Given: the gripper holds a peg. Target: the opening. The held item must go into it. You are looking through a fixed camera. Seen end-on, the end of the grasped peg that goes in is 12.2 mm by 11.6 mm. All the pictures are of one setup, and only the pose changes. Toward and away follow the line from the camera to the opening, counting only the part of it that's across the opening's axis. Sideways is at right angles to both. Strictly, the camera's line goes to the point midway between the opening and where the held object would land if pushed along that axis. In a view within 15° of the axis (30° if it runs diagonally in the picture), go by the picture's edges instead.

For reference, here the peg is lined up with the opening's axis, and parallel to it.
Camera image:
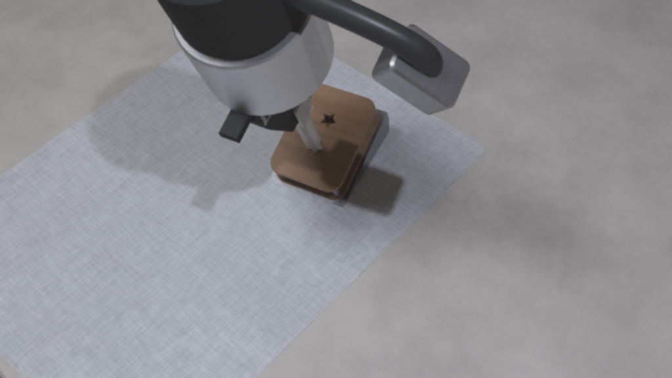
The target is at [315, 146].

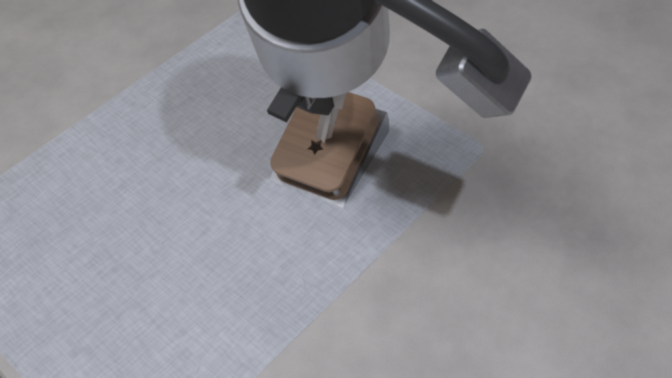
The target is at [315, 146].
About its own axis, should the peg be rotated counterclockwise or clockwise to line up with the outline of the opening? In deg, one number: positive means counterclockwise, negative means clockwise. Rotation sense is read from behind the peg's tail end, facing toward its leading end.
-15
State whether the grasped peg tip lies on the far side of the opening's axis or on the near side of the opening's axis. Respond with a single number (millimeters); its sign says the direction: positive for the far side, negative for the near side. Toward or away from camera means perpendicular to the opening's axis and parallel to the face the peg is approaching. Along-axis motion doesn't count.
4
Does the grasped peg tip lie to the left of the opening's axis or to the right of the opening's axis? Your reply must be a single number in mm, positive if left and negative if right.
-8
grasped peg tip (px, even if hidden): [322, 136]
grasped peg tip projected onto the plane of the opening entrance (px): [323, 137]
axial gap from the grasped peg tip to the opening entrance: 3 mm

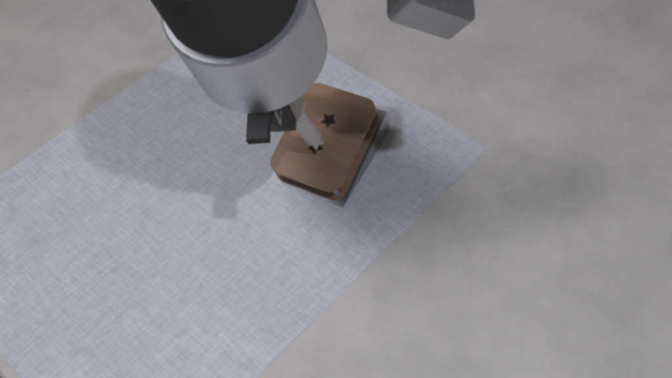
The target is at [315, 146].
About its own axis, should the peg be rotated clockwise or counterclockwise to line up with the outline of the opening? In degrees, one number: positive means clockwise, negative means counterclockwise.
5
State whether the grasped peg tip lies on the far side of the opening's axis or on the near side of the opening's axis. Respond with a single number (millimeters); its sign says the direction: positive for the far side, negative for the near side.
-2
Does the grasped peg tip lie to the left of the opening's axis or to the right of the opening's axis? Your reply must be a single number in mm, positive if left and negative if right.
-2
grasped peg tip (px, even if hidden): [316, 142]
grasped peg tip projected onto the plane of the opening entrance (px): [319, 147]
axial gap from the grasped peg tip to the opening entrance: 10 mm

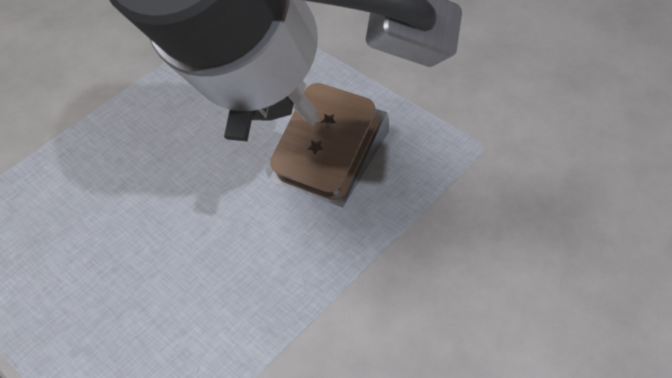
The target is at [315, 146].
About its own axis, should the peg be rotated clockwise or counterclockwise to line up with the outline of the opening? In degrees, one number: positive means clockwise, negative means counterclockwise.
1
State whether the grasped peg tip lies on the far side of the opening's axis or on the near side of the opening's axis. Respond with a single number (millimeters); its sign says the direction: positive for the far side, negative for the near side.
13
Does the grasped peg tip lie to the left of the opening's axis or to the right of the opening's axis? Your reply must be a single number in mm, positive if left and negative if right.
-8
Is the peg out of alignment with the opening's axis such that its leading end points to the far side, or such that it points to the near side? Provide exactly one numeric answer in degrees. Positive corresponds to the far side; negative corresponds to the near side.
5
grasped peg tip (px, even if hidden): [313, 119]
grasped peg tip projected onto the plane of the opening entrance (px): [318, 128]
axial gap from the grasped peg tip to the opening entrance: 16 mm

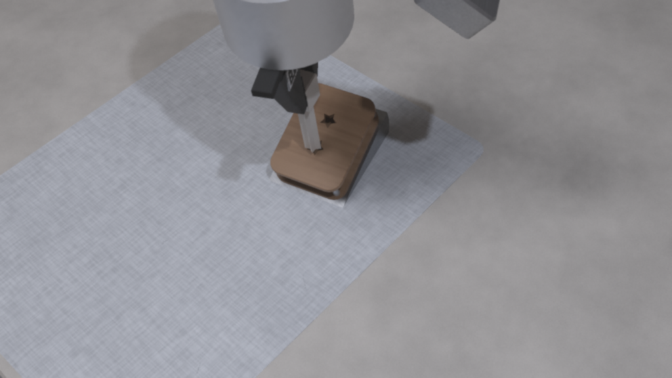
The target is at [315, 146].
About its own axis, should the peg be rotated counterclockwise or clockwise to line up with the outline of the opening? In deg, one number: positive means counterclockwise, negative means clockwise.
-1
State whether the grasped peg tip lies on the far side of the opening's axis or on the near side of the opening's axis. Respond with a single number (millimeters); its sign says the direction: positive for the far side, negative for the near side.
-1
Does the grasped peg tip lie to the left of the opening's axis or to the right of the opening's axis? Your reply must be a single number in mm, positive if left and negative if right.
1
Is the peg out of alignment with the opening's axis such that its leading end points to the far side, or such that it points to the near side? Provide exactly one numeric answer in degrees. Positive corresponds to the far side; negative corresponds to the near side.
-7
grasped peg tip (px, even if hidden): [313, 146]
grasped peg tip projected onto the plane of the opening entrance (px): [314, 148]
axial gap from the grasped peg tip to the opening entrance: 4 mm
